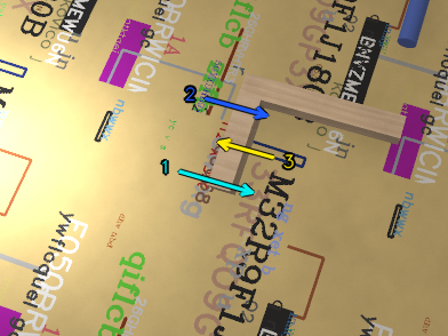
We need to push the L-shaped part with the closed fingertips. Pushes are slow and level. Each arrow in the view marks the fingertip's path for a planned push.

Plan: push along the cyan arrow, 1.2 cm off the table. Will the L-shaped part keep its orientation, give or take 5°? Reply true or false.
false
